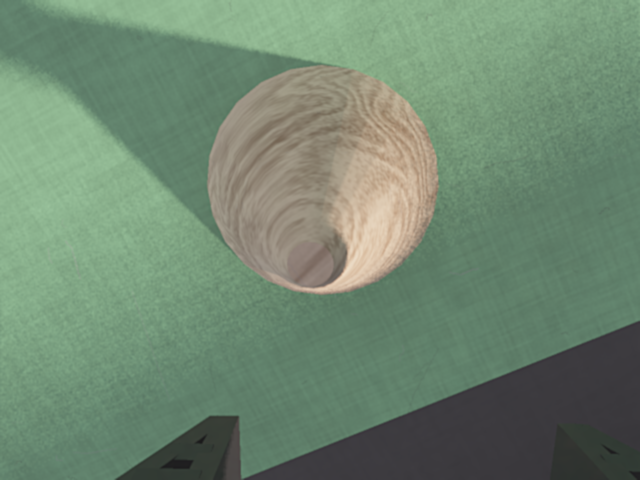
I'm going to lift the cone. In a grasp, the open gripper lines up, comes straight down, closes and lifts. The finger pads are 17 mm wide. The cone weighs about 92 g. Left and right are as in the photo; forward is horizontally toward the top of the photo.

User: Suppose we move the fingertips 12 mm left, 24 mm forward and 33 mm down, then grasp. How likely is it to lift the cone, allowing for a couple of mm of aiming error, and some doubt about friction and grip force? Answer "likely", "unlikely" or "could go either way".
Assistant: likely

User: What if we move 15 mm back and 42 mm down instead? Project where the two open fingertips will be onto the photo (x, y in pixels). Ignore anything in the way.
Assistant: [272, 401] and [479, 406]
